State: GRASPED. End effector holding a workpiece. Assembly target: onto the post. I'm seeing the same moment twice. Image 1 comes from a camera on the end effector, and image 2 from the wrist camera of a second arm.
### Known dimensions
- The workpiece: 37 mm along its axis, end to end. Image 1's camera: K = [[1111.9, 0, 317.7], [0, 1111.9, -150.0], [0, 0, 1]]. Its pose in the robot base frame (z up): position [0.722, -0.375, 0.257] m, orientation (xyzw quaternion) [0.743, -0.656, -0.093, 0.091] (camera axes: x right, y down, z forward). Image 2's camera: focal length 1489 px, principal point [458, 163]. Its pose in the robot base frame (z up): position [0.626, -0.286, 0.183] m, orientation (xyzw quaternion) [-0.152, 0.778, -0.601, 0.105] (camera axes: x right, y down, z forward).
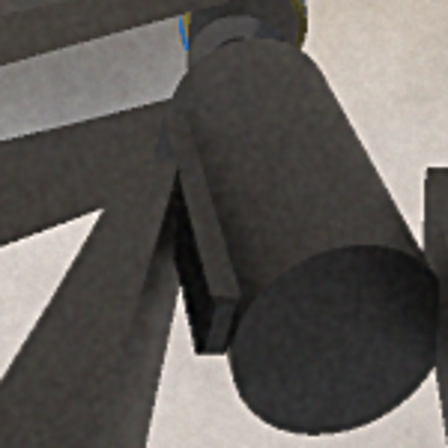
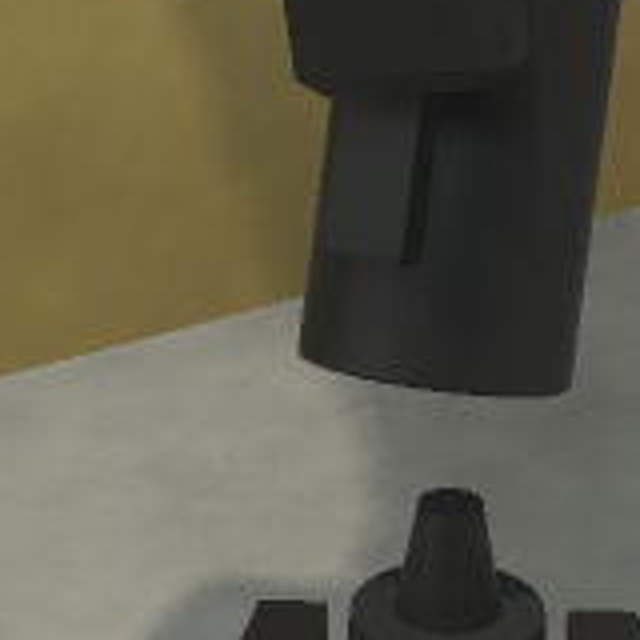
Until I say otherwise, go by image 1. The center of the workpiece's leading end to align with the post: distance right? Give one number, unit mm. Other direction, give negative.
-1.6
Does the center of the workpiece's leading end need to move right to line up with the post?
no
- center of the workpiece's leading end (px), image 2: [433, 371]
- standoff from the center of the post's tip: 8.3 mm
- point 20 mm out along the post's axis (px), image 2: [459, 211]
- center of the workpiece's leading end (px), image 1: [249, 111]
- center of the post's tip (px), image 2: [450, 501]
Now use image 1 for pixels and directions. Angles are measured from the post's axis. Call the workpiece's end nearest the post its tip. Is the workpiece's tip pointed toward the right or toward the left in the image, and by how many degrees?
Toward the left, 13.9°
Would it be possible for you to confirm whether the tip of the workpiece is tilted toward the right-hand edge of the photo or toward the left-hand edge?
It is tilted toward the left-hand edge.
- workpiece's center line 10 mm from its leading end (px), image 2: [453, 223]
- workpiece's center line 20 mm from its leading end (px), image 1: [292, 218]
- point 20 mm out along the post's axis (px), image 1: [228, 184]
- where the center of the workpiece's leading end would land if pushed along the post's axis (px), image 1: [251, 78]
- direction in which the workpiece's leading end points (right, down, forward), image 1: [-0.26, -0.29, 0.92]
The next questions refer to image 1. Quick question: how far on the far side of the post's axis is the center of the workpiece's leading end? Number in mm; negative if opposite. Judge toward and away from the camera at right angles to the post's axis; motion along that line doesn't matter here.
-2.1
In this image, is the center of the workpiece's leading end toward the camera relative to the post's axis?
yes
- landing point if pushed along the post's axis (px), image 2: [430, 487]
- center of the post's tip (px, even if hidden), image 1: [236, 92]
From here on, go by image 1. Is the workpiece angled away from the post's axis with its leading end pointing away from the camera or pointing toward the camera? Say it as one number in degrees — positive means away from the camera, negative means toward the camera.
-1.4
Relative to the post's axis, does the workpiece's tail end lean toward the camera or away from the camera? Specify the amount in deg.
1.4° away
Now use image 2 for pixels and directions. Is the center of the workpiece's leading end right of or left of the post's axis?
left
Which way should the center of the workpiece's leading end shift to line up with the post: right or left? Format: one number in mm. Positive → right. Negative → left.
+1.4
